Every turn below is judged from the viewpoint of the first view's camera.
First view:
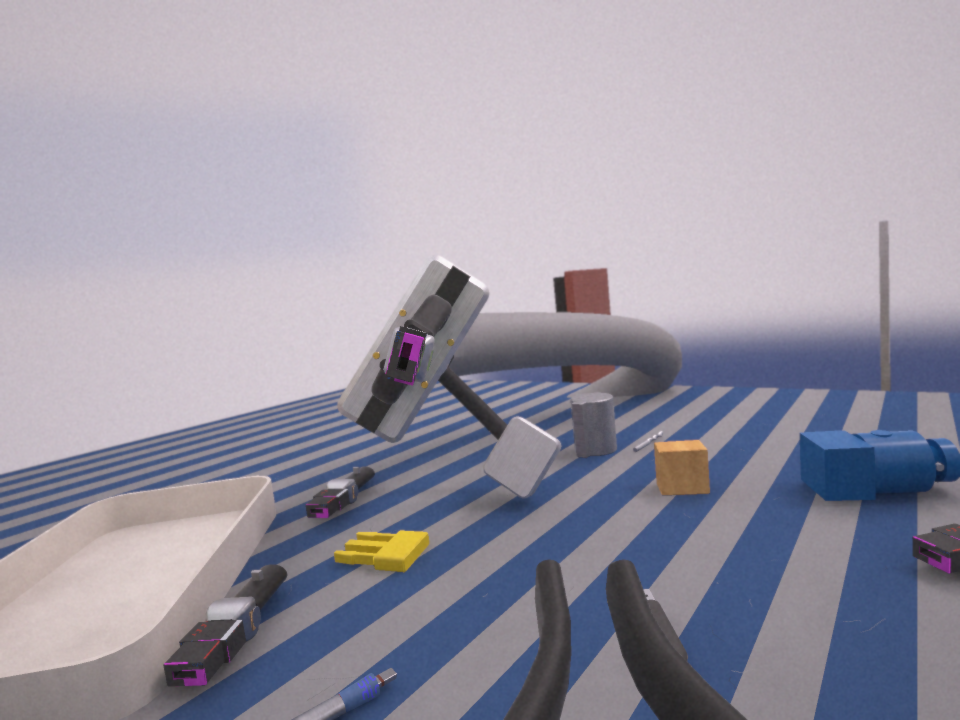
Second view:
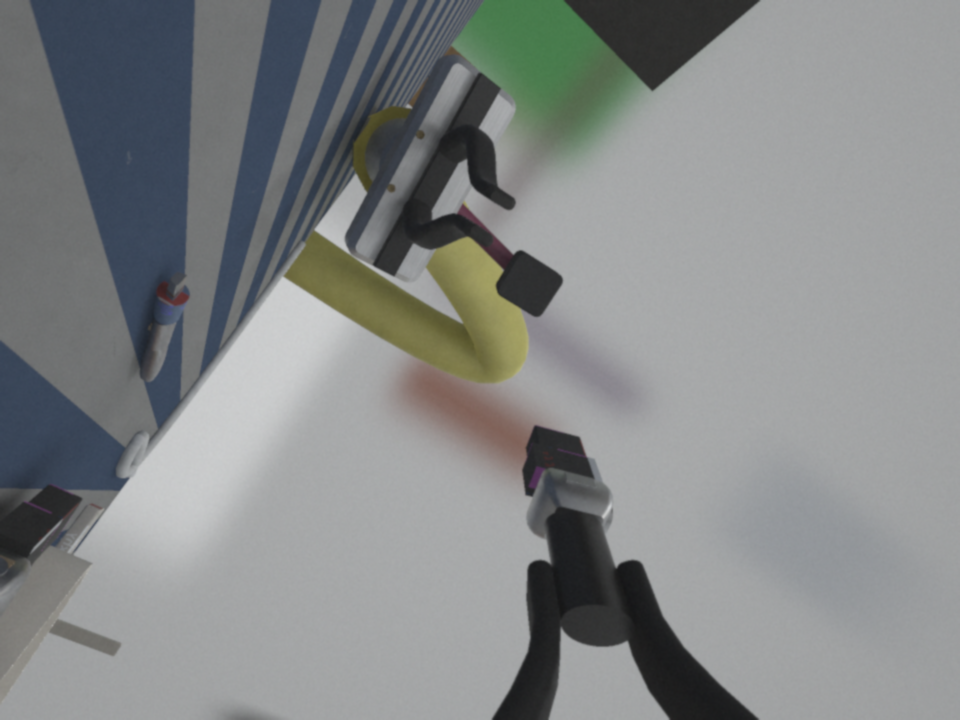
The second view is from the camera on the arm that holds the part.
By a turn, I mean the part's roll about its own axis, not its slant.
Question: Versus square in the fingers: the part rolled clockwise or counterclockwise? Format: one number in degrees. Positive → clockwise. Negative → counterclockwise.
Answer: -16.7
